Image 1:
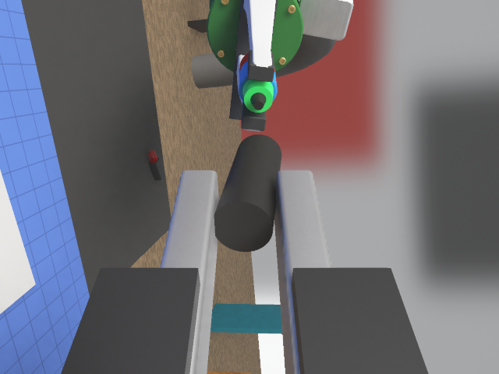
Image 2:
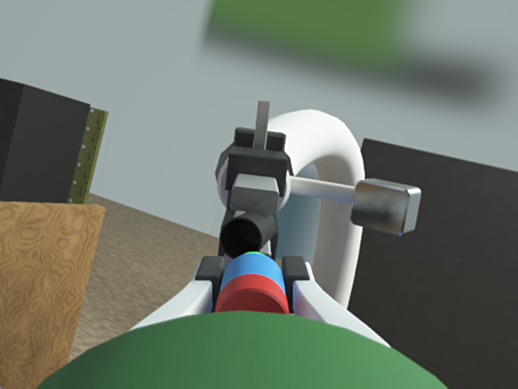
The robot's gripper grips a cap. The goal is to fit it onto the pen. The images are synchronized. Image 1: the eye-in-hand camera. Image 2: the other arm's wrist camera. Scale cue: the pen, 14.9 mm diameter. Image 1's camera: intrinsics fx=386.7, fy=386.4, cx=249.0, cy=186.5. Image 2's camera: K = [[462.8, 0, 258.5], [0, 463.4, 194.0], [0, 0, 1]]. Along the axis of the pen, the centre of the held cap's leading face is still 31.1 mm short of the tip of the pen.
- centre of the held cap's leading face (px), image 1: (259, 154)
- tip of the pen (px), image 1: (258, 105)
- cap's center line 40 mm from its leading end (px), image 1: (246, 209)
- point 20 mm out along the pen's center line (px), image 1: (259, 128)
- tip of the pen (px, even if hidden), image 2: (253, 265)
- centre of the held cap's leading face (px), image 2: (240, 238)
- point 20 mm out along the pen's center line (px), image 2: (254, 248)
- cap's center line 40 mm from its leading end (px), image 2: (255, 228)
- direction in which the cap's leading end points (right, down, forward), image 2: [-0.14, 0.04, -0.99]
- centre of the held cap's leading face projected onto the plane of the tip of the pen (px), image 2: (237, 264)
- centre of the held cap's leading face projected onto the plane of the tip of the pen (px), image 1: (258, 116)

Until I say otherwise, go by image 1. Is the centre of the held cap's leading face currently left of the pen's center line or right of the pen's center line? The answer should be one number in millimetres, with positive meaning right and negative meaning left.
-0.4

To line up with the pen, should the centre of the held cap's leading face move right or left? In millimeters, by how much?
right, 0.4 mm

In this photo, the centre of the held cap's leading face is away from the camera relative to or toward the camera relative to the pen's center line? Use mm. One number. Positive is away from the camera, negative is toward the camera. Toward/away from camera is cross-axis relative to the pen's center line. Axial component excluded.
5.6

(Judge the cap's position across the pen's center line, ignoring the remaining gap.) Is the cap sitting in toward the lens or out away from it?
out

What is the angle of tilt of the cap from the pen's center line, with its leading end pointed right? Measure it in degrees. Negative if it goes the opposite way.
7

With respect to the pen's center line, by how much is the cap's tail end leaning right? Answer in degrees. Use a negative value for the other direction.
-7

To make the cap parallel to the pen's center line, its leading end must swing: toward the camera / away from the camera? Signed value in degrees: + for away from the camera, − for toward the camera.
-9

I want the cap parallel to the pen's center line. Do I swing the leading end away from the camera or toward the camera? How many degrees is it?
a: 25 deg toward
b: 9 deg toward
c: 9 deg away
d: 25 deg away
b

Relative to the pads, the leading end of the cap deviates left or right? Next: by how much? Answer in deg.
right, 7 deg

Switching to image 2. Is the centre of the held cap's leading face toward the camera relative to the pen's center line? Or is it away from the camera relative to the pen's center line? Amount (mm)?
0.0 mm

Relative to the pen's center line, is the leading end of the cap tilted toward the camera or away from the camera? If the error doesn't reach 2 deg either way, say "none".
toward
